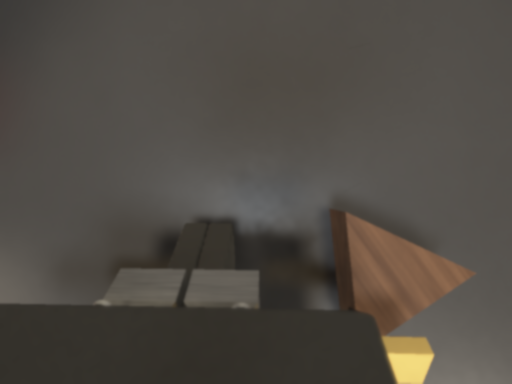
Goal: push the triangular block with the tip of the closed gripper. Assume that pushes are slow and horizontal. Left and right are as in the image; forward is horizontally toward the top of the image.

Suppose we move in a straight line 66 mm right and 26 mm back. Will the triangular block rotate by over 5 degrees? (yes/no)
yes
